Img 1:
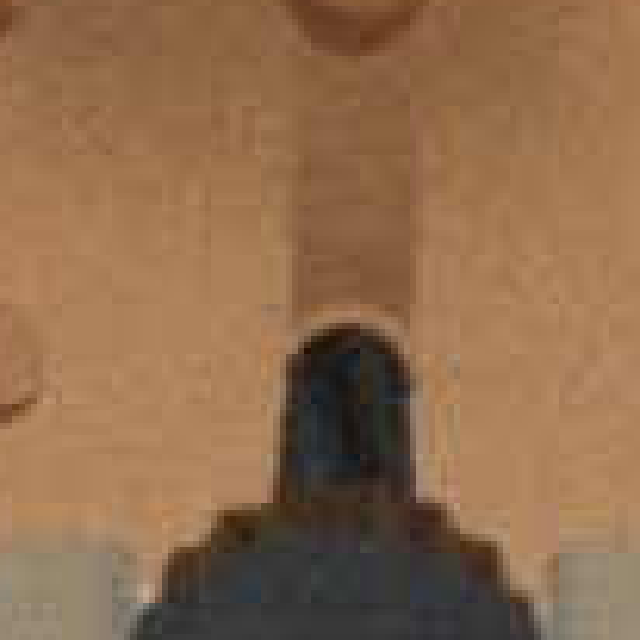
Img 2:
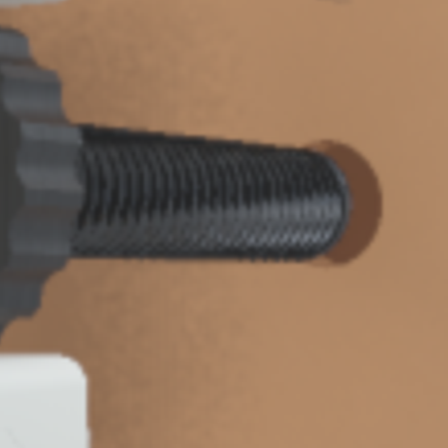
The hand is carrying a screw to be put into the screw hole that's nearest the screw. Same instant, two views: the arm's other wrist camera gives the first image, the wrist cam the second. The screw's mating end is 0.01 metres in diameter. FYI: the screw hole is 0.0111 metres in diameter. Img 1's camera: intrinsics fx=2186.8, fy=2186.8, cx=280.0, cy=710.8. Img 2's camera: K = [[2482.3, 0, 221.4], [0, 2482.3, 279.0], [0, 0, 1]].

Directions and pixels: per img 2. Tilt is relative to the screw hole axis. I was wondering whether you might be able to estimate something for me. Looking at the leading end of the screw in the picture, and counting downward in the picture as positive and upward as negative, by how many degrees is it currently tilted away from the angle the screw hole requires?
+2°
